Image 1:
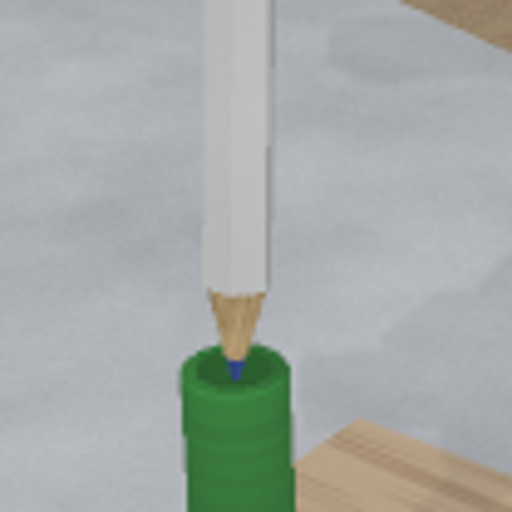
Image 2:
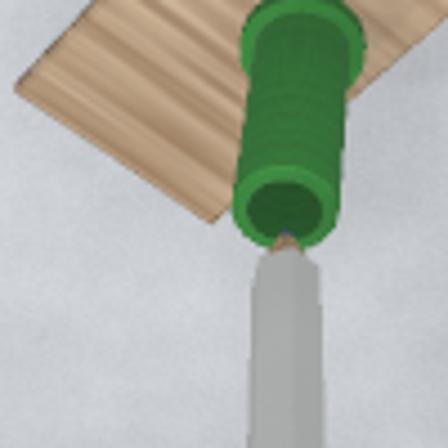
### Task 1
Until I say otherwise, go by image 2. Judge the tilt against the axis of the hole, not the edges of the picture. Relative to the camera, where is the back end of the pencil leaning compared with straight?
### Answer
Toward the camera

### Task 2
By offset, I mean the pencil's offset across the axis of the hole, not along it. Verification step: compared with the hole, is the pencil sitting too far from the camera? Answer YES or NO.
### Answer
YES

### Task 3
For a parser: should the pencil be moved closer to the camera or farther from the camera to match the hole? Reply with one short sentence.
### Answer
It should be moved closer to the camera.

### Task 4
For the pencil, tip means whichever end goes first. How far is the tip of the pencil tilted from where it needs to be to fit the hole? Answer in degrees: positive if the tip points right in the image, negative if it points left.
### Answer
-3°
